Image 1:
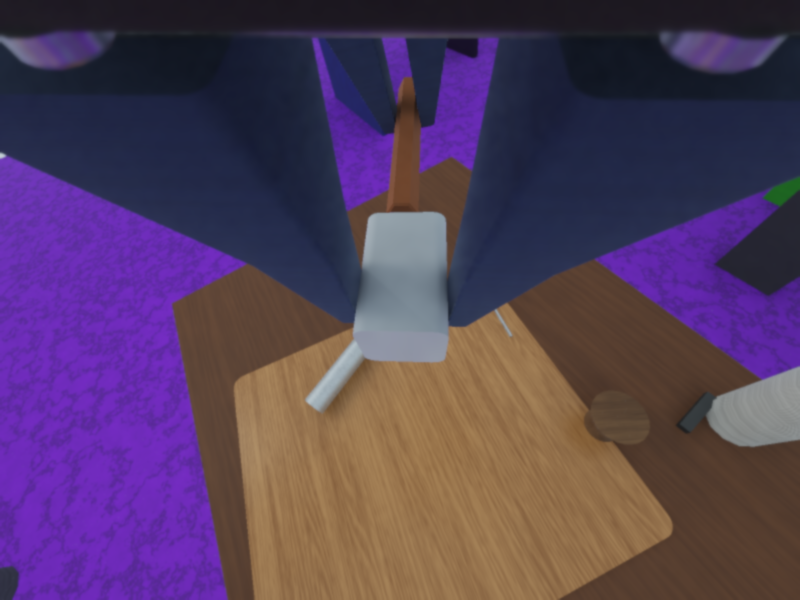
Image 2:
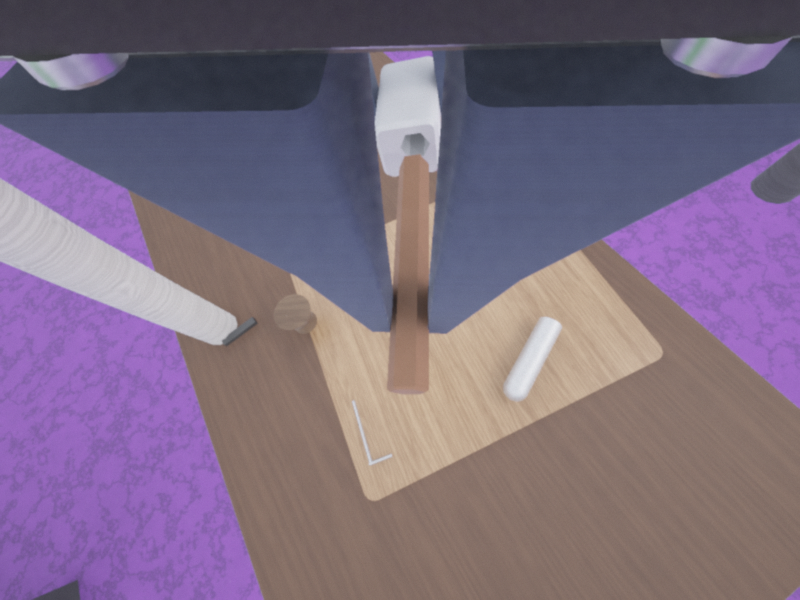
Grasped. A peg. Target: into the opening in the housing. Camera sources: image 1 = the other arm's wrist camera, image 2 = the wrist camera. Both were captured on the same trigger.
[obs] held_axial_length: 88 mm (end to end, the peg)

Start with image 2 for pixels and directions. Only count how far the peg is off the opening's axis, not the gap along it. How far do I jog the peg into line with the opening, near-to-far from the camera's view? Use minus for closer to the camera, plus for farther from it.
-2 mm
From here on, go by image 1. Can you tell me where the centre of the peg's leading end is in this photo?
(402, 215)
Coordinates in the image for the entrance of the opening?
(399, 230)
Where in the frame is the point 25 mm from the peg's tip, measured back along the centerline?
(405, 169)
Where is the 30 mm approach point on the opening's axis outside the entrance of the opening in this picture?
(403, 171)
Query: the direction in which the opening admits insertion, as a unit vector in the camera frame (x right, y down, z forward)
[-0.05, 0.88, -0.47]
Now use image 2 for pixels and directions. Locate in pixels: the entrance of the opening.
(414, 145)
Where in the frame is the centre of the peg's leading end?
(414, 164)
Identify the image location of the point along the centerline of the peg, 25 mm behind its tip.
(412, 214)
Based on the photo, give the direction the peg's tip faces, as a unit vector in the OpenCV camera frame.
[0.04, -0.91, 0.42]
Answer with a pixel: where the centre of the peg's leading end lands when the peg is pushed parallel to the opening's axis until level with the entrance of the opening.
(414, 149)
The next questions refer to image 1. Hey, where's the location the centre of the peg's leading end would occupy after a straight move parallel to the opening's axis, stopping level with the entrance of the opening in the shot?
(400, 233)
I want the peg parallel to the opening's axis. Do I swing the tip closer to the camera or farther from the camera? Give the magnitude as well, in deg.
1° farther
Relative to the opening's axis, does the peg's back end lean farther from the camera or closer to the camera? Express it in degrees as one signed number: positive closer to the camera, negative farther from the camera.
-1
